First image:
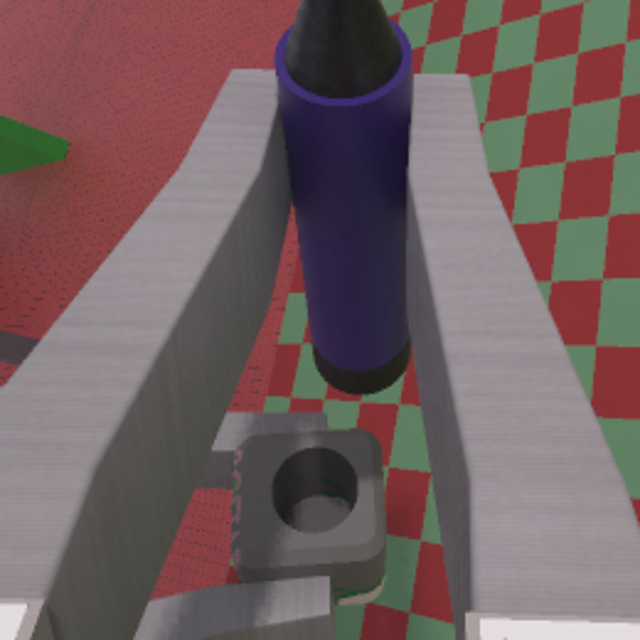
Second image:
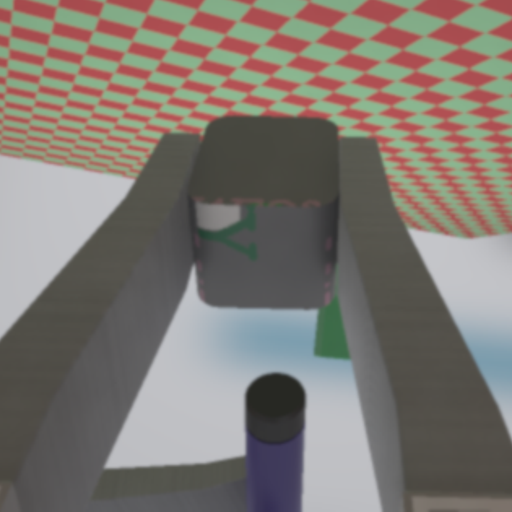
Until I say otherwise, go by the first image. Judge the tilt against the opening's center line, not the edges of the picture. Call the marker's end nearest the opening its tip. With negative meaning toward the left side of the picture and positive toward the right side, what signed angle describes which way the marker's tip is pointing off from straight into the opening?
+2°
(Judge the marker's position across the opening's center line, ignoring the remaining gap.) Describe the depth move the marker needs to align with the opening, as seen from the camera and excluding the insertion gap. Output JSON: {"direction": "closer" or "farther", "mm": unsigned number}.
{"direction": "farther", "mm": 1.0}
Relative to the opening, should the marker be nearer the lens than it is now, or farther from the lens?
Farther
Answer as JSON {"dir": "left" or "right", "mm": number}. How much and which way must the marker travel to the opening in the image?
{"dir": "left", "mm": 10.3}
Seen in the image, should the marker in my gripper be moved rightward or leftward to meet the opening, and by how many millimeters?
Leftward, 10.3 mm
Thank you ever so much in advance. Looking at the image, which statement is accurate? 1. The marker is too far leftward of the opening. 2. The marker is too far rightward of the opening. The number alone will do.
2
